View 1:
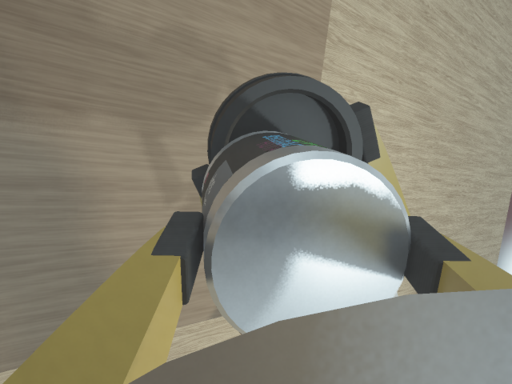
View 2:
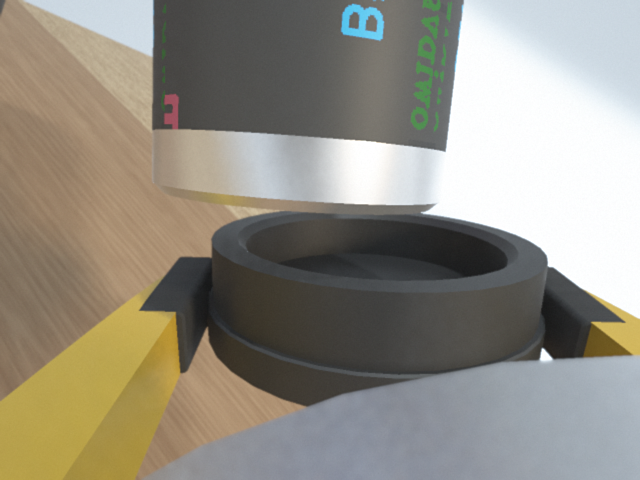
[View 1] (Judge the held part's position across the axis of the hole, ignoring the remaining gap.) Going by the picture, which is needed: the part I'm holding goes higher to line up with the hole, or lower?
higher
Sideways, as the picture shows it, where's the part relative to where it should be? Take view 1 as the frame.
Too far left
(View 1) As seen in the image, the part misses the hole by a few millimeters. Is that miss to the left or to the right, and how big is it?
To the left, 14 mm
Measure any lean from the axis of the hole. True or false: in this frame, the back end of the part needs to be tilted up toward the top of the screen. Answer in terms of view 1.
False
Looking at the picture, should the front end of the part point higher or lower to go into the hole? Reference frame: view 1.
higher
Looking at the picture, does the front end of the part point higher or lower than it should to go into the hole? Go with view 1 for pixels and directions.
lower
